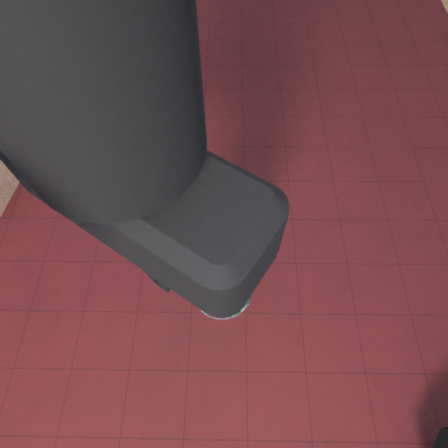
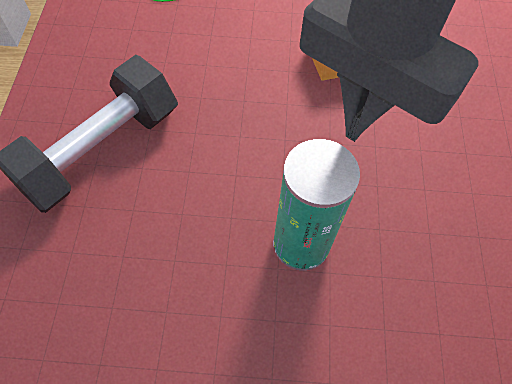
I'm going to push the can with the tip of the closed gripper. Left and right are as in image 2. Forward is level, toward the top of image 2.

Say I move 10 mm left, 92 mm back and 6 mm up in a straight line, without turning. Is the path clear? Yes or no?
No
